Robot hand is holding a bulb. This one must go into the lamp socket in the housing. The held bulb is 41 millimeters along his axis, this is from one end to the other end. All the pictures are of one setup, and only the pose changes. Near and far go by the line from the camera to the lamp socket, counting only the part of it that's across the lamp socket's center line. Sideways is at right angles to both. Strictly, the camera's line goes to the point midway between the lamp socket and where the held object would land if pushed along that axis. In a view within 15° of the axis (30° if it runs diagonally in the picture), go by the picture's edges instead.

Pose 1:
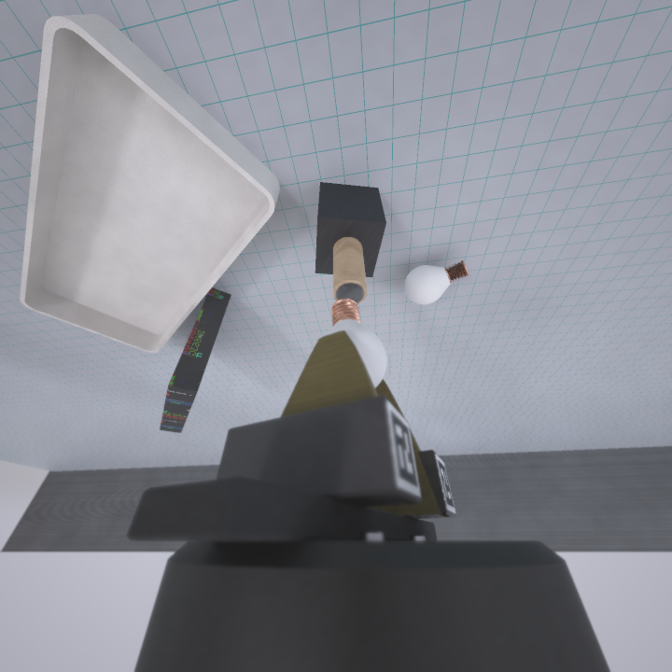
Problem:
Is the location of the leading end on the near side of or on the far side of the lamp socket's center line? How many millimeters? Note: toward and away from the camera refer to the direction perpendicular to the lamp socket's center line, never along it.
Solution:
4.8 mm to the far side
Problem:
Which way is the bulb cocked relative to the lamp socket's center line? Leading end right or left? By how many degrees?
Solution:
3° left
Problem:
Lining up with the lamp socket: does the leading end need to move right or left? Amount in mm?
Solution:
2.6 mm right
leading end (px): (344, 307)
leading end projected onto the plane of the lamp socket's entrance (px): (344, 302)

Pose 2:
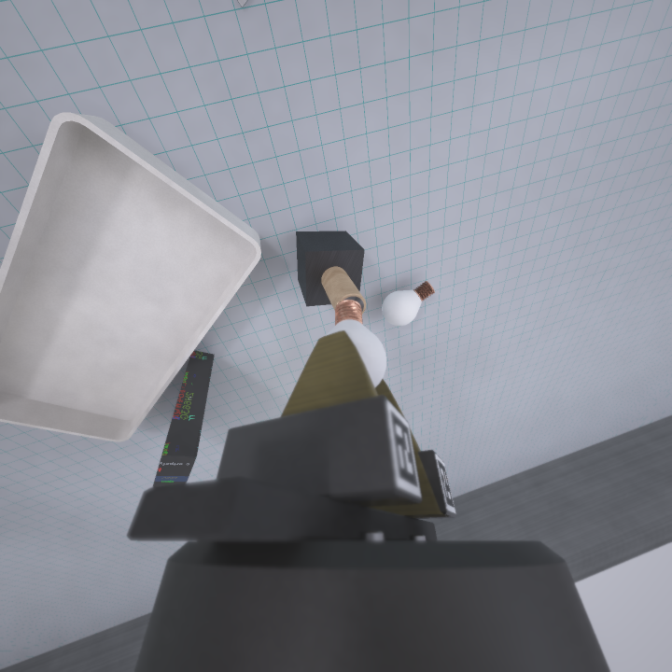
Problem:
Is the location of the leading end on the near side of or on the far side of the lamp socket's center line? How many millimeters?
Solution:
4.2 mm to the near side
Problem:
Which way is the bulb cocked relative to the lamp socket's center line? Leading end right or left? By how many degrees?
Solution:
19° right
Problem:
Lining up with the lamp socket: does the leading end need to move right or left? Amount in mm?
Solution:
1.2 mm right
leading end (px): (348, 308)
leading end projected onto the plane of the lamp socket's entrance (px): (345, 303)

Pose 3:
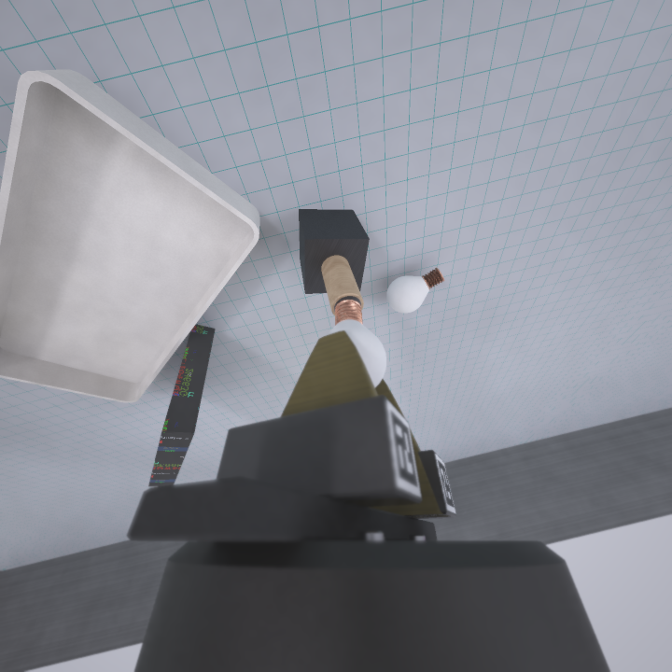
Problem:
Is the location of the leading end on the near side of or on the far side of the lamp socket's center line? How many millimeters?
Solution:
0.3 mm to the near side
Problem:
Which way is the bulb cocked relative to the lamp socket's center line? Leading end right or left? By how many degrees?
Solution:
11° right
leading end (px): (348, 308)
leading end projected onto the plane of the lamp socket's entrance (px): (347, 306)

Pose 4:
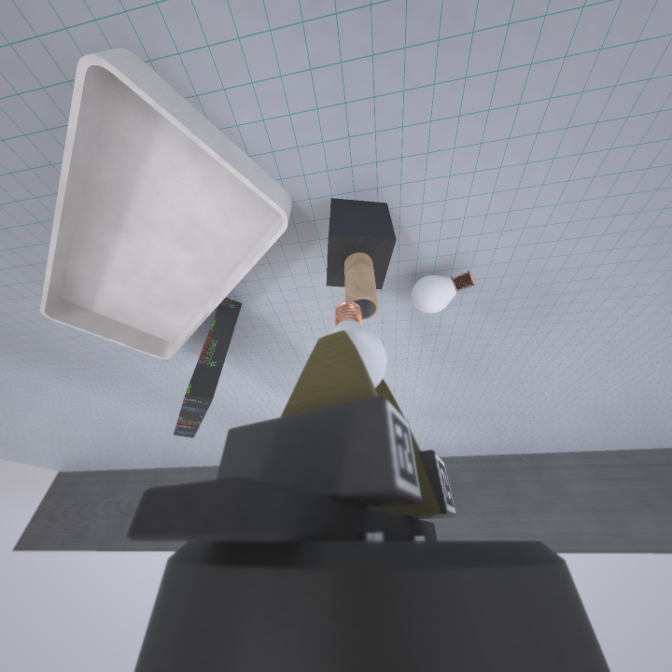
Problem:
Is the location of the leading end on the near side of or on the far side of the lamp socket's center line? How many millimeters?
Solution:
1.3 mm to the near side
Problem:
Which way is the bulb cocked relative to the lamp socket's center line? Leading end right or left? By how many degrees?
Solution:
0°
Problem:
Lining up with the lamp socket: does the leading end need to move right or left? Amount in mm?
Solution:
6.4 mm right
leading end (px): (348, 310)
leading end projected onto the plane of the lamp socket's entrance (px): (348, 308)

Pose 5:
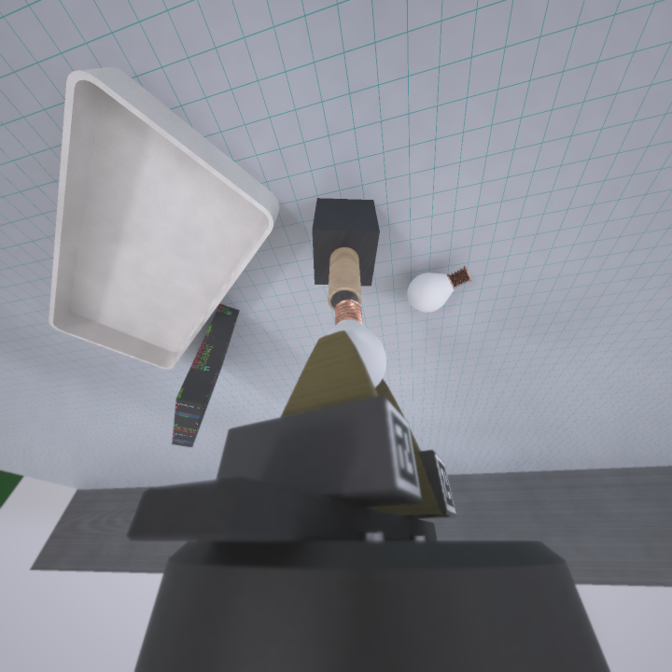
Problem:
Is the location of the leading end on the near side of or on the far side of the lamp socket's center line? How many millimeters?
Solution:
2.9 mm to the far side
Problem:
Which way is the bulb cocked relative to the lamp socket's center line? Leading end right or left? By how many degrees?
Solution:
1° left
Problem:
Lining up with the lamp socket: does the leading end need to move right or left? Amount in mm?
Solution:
1.5 mm left
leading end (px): (348, 308)
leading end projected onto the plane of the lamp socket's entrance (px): (348, 306)

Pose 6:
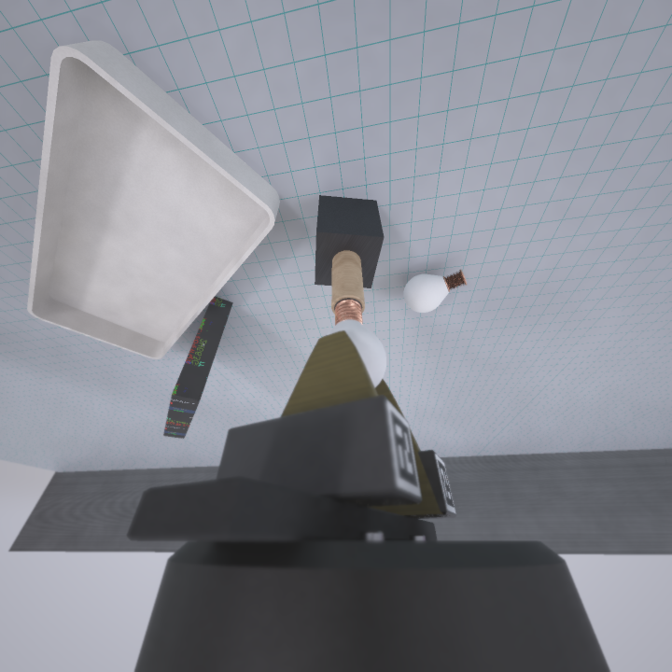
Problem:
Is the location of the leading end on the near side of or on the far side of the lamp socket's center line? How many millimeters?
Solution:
0.0 mm
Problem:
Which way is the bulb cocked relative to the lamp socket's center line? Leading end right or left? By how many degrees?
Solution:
0°
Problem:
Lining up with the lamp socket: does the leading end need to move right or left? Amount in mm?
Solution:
0.0 mm
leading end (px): (348, 308)
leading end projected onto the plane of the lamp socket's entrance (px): (348, 308)

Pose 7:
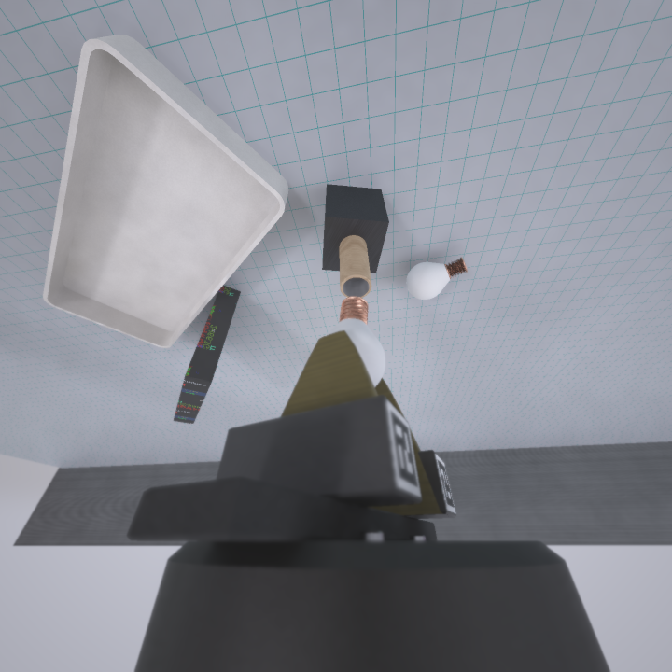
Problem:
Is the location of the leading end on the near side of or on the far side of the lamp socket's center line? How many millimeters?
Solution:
2.1 mm to the near side
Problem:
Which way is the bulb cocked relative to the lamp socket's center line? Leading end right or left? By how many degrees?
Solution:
7° right
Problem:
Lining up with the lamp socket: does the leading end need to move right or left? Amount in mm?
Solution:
0.9 mm right
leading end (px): (354, 304)
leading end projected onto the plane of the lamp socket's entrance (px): (353, 284)

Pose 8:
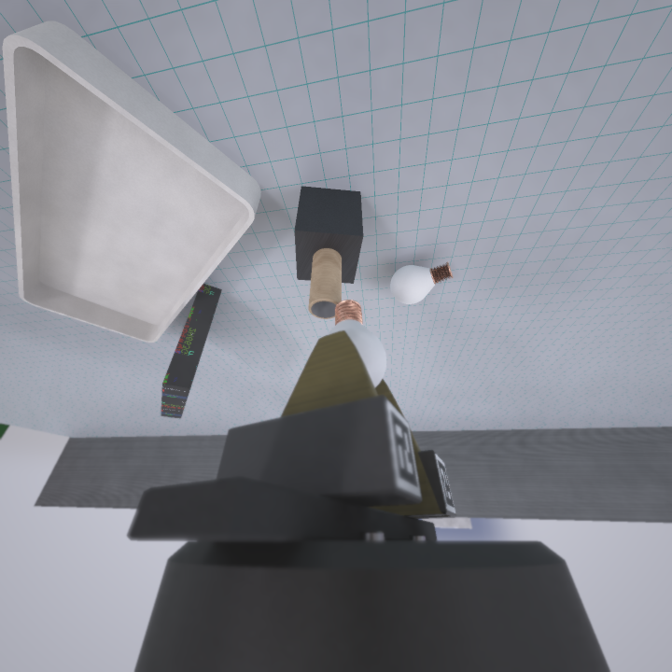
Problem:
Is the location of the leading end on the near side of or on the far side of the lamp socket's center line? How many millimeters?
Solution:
2.4 mm to the near side
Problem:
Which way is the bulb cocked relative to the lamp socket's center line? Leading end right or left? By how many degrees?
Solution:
1° left
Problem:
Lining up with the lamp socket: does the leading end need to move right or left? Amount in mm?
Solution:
10.6 mm left
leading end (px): (348, 308)
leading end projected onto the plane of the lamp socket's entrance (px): (348, 307)
